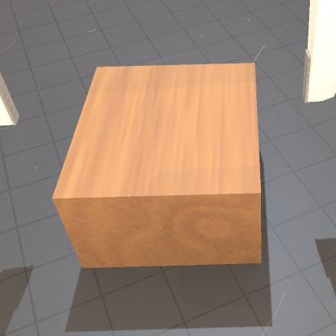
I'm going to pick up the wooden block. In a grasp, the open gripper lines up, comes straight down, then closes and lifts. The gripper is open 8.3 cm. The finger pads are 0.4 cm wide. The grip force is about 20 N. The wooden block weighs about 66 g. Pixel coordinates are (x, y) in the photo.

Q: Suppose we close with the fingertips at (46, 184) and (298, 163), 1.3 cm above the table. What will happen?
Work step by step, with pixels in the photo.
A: Way in: clear.
The fingers overlap it by 2.0 cm from their tips.
Width at the pads: 5.5 cm
Once gripped, the pads press on it about 5° from head-on.
Weight: about 66 g
Center of mass: (174, 159), 0.4 cm horizontally from the middle of where it's gripped
The pads can hold that.
Answer: It's held firmly, and lifts cleanly.
